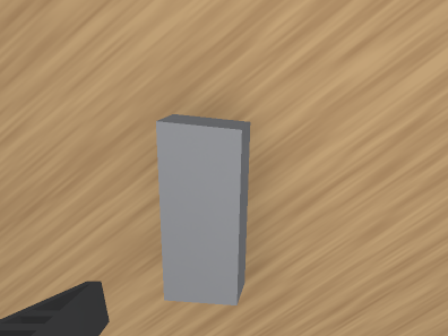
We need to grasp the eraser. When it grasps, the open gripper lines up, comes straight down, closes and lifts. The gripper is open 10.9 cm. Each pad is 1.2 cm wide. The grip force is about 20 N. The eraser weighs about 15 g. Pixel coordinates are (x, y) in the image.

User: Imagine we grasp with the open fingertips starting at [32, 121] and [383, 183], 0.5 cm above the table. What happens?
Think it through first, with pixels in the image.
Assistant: Way in: clear.
The fingers overlap it by 0.9 cm from their tips.
Width at the pads: 2.3 cm
Once gripped, the pads press on it head-on.
Weight: about 15 g
Center of mass: [206, 213], 2.0 cm horizontally from the middle of where it's gripped
The pads can hold that.
Answer: It's held firmly, and lifts cleanly.
